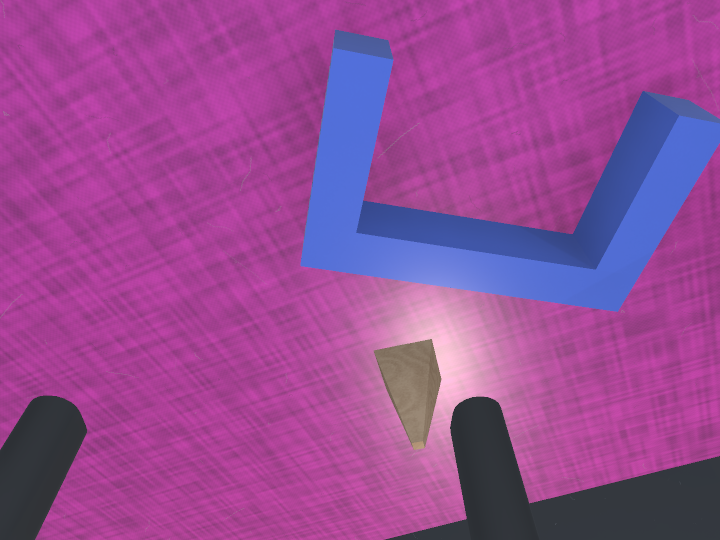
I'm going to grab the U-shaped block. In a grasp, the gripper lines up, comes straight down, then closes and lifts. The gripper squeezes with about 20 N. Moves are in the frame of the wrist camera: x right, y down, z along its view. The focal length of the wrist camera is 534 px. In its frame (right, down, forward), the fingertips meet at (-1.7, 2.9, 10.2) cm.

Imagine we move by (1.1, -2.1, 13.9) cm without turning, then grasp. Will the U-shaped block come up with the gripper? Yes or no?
No

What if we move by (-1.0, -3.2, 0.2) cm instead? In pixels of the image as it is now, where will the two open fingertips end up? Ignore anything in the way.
(35, 251) and (396, 254)
